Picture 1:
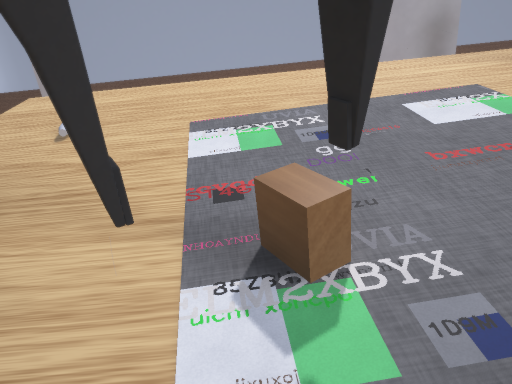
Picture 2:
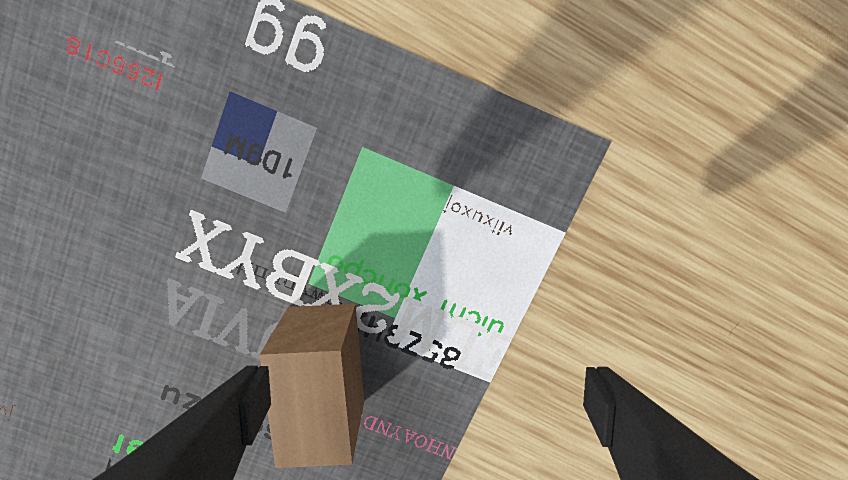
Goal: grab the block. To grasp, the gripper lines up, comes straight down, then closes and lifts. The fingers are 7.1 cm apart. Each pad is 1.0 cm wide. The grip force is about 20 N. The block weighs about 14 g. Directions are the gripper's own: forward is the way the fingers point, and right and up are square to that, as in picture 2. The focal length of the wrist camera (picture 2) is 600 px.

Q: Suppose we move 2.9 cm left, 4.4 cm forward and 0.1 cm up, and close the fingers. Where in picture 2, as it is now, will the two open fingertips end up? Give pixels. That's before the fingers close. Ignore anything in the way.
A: [211, 306] and [450, 306]

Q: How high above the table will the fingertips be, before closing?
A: 0.8 cm

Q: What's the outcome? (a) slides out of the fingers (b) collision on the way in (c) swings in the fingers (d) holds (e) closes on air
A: d
